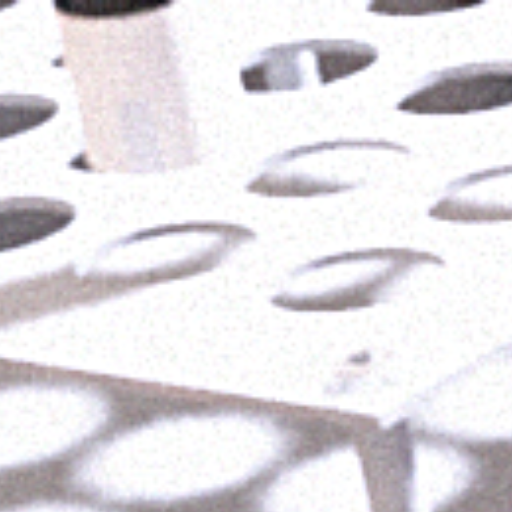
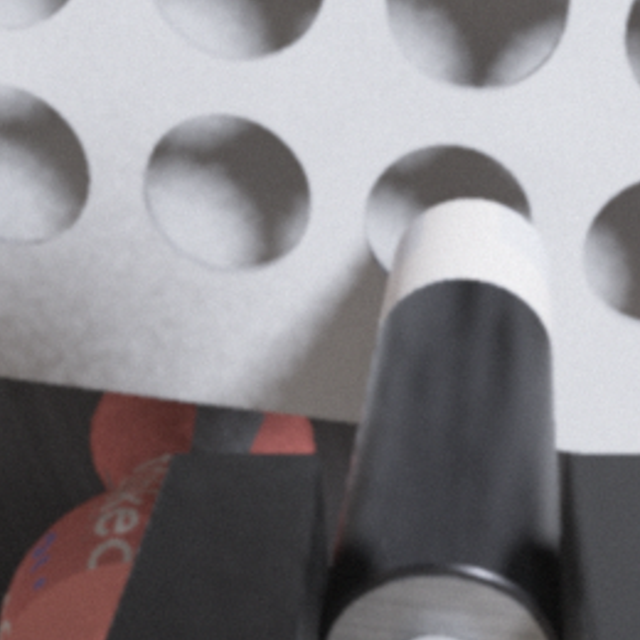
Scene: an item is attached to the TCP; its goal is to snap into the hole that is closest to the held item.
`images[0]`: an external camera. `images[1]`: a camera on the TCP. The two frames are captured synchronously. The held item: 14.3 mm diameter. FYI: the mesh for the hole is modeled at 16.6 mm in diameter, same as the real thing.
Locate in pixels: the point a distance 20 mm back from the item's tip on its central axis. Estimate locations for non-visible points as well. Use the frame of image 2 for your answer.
(461, 387)
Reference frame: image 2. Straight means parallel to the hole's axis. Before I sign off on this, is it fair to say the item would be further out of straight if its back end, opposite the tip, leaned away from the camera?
Yes
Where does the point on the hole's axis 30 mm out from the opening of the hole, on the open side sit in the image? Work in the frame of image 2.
(426, 378)
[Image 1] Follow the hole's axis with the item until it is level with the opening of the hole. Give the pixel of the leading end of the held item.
(192, 255)
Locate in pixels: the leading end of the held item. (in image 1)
(169, 150)
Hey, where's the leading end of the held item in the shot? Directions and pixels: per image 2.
(470, 271)
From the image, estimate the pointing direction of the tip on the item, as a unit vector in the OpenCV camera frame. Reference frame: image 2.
[0.06, -0.53, 0.85]
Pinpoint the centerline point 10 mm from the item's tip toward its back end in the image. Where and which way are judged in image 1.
(144, 44)
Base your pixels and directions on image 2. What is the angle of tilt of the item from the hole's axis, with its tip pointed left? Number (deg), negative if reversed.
0
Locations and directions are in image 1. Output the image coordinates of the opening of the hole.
(169, 252)
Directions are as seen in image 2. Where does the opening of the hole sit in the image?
(447, 225)
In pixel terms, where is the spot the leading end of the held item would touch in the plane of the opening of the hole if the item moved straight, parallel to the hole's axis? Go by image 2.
(474, 228)
